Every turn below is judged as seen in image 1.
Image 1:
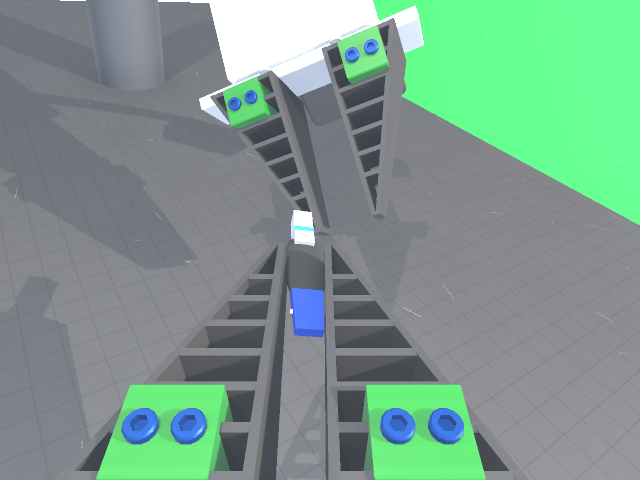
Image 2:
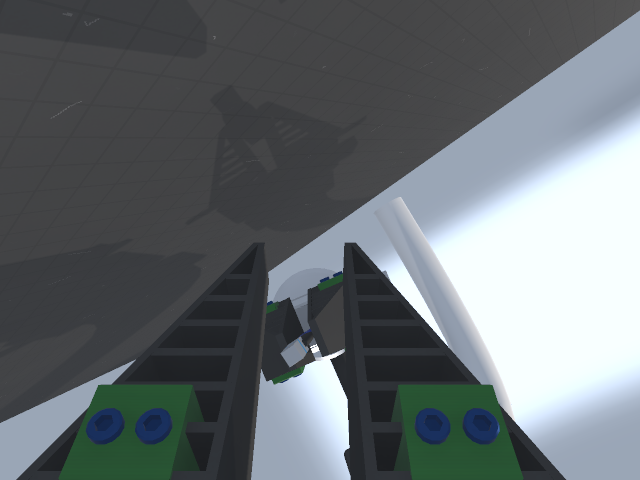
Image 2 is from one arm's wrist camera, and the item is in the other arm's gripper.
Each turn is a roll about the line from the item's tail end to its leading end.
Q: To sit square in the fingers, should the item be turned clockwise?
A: No
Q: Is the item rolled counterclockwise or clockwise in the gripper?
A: Clockwise
